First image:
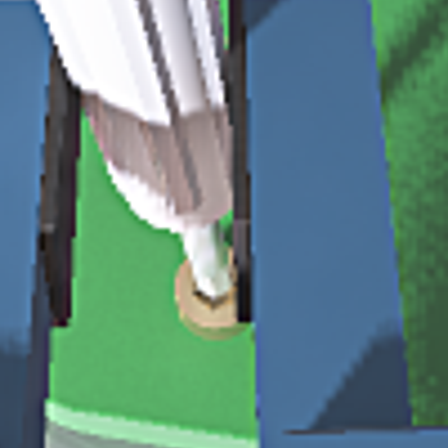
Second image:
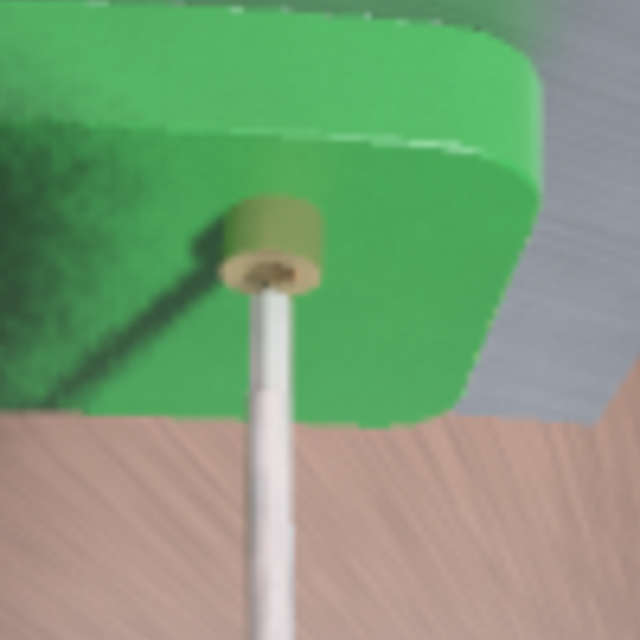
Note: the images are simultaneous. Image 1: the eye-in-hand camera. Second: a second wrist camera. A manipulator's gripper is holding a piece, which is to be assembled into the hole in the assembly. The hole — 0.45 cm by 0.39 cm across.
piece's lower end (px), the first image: (215, 280)
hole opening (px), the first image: (216, 286)
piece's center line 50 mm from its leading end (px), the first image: (173, 134)
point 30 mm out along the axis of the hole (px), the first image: (209, 205)
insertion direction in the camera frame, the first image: [-0.01, 0.38, 0.93]
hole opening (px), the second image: (270, 274)
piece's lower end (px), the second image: (269, 299)
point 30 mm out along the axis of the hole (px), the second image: (254, 590)
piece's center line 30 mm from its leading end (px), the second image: (270, 616)
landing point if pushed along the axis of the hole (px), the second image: (271, 275)
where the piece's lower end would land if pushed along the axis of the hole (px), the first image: (215, 286)
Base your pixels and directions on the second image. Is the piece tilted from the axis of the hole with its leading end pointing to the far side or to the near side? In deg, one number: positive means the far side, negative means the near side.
1
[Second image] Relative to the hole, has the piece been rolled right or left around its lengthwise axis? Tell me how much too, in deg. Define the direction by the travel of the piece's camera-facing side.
Hard to tell from this view: probably between 21 degrees left and 8 degrees right. A closer look or another angle would help.
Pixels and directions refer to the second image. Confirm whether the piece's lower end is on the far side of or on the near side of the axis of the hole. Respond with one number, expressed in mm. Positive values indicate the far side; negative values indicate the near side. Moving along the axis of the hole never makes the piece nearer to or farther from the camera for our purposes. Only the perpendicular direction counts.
0.1
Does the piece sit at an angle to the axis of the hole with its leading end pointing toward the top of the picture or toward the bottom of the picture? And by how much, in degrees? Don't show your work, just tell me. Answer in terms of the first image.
up, 1 degree
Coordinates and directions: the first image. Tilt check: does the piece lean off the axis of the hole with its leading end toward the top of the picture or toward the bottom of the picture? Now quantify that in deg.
up, 1 degree
